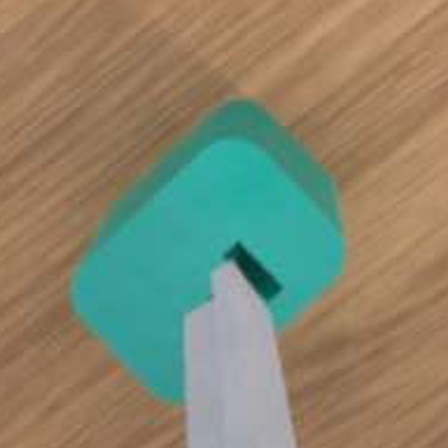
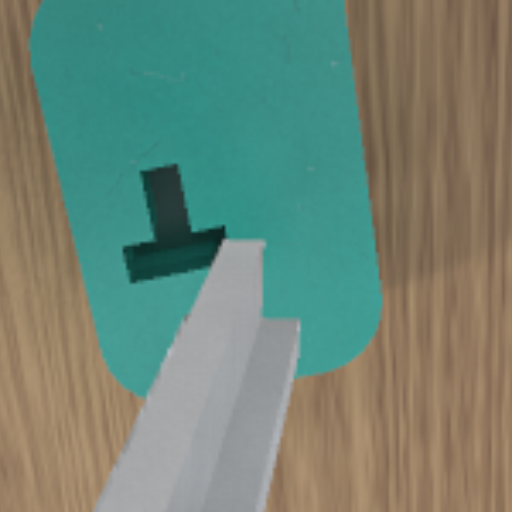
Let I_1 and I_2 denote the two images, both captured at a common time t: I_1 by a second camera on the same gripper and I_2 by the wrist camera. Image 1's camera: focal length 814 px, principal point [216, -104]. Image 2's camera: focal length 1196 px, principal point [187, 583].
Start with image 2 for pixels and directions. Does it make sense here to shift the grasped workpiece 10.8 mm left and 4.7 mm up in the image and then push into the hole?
No. Tilt the grasped workpiece's back end 9° right and 4° up in the image, pivoting on its tip. Twist it 12° counterclockwise, as seen from its back end. Then make that move, and guide it straight in.
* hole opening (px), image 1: [238, 285]
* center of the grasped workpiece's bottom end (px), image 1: [220, 305]
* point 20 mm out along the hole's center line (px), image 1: [232, 329]
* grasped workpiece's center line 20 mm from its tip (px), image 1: [226, 368]
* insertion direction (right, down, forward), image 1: [0.09, -0.05, 0.99]
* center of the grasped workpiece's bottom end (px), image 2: [243, 297]
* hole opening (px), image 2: [170, 221]
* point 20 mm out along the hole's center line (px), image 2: [168, 248]
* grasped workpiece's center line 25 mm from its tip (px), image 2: [219, 362]
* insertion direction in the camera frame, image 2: [0.00, -0.47, 0.88]
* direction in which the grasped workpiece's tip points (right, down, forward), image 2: [0.16, -0.53, 0.83]
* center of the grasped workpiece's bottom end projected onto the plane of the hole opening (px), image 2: [235, 250]
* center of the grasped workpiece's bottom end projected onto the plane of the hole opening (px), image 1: [230, 242]

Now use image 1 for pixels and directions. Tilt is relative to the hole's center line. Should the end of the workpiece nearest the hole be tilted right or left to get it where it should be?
right
